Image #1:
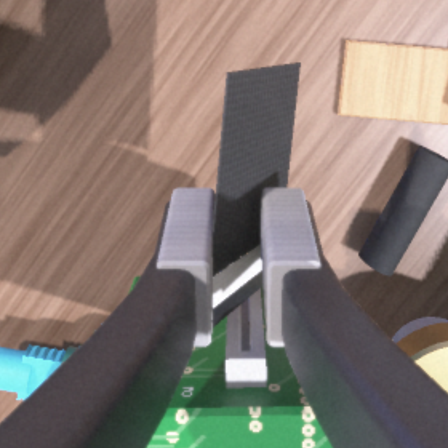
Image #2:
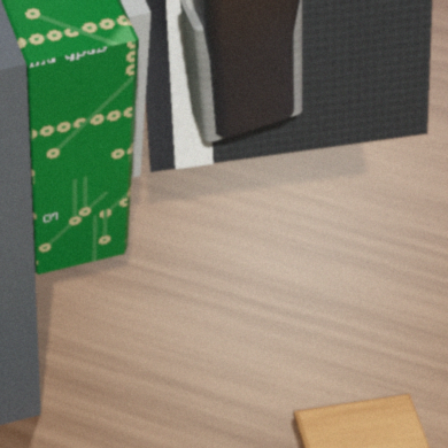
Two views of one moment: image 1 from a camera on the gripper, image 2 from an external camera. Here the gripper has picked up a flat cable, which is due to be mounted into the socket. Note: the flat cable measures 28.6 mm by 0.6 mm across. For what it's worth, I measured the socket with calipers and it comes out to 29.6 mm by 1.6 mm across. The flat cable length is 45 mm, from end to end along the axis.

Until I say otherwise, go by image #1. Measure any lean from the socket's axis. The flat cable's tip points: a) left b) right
a
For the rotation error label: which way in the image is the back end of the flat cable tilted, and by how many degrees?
Right, 7°
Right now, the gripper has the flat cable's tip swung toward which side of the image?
Left
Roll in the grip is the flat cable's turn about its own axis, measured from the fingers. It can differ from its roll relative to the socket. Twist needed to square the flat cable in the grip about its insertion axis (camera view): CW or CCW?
CCW
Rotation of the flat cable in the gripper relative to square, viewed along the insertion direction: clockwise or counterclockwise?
Clockwise
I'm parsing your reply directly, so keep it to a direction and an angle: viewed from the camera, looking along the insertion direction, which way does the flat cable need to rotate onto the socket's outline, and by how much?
counterclockwise 30°
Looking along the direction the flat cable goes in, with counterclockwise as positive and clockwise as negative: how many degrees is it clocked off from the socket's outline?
-30°
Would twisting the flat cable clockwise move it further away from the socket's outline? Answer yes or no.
Yes
